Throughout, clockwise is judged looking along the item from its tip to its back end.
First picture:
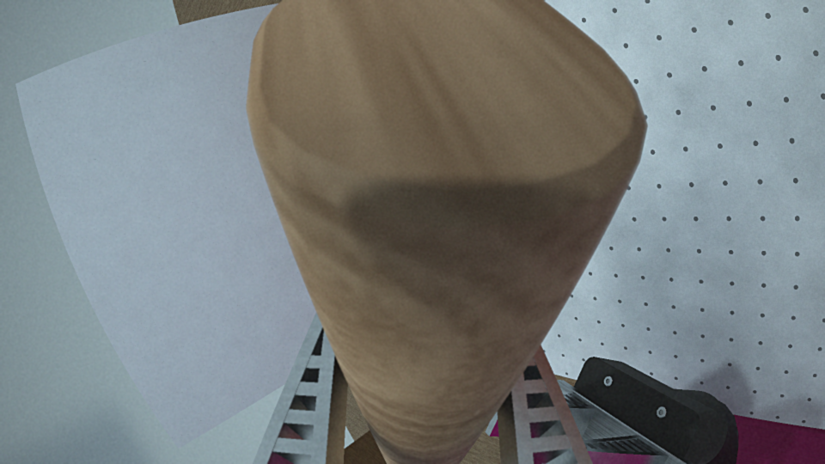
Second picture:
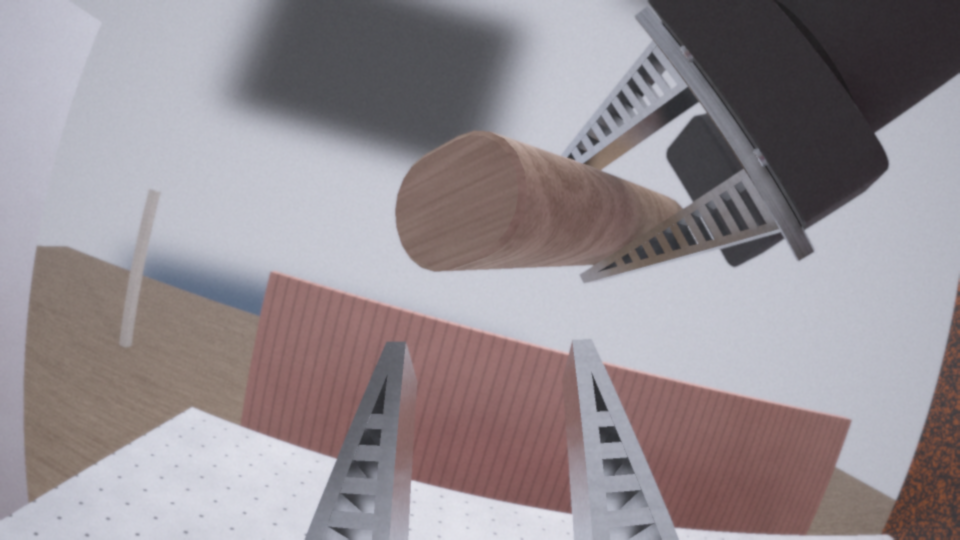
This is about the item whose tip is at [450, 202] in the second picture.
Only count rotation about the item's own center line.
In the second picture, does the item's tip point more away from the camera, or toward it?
Toward
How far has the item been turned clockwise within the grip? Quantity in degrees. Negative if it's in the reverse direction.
+15
